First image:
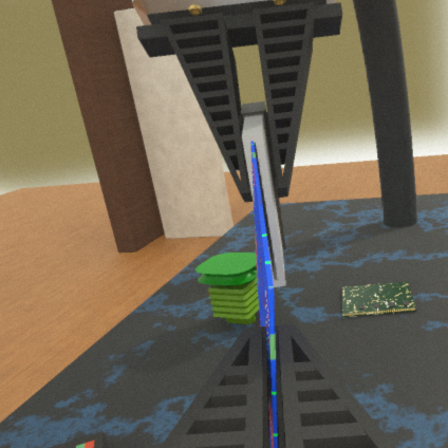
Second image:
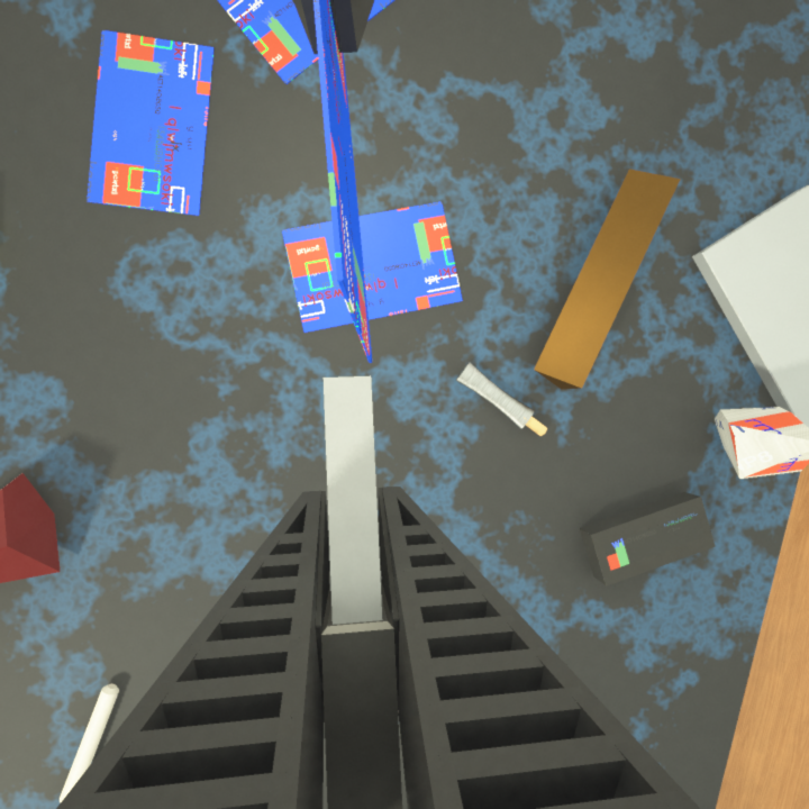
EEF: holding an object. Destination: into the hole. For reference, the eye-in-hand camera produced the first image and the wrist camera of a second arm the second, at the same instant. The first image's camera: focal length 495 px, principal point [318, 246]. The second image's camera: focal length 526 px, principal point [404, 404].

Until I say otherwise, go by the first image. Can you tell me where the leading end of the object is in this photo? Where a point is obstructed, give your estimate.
[255, 218]
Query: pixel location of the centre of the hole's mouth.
[265, 216]
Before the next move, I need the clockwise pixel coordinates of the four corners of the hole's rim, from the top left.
[251, 146], [255, 145], [277, 278], [273, 278]
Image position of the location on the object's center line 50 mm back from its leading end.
[263, 301]
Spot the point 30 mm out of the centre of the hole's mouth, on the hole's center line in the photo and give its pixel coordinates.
[266, 251]
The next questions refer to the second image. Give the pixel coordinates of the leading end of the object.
[359, 332]
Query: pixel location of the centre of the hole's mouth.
[348, 400]
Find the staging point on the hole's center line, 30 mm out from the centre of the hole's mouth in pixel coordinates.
[342, 259]
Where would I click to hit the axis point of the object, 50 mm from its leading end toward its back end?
[339, 108]
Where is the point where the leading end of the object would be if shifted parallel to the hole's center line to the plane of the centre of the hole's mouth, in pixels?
[362, 396]
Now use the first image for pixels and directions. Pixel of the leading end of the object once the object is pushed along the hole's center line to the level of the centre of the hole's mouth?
[255, 205]
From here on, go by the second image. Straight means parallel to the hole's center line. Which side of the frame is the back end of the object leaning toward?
Left
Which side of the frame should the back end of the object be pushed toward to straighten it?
Right
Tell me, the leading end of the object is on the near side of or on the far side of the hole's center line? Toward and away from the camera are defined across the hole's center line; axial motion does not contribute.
near side
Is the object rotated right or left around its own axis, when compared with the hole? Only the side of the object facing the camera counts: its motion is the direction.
left
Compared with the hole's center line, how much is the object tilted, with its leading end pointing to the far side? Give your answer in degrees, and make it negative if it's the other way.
-3
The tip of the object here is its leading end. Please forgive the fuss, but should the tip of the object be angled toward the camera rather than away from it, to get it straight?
No
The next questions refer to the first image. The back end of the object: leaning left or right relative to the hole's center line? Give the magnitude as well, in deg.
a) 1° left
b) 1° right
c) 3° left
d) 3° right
d
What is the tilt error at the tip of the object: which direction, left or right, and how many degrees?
Left, 3°
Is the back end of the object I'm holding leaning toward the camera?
No.
